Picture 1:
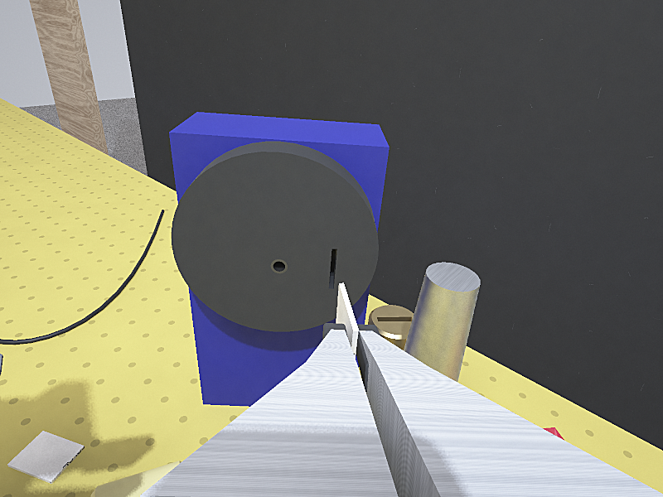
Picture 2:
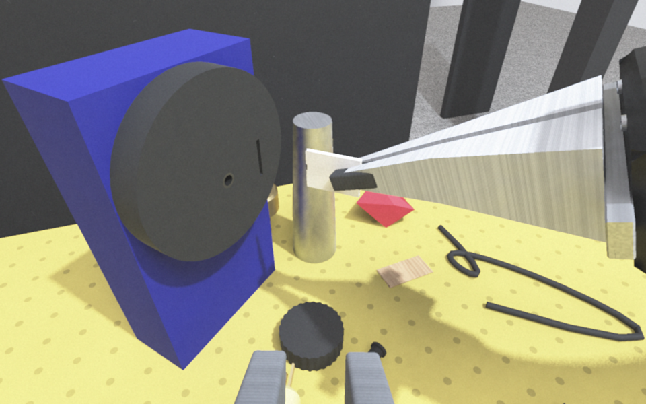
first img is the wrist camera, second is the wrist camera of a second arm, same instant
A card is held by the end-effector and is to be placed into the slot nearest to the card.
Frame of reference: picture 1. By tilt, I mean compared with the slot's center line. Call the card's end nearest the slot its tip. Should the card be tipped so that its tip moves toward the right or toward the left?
Its tip should move toward the right.
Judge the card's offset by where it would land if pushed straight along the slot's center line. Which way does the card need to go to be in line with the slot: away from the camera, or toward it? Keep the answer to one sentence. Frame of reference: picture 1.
It needs to go away from the camera.
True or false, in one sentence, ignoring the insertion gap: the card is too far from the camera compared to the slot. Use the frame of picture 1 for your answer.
False, it is not too far from the camera.
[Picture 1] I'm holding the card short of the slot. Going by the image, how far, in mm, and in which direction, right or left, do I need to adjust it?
2.8 mm, left
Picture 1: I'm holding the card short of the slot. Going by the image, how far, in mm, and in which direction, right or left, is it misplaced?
2.8 mm, right
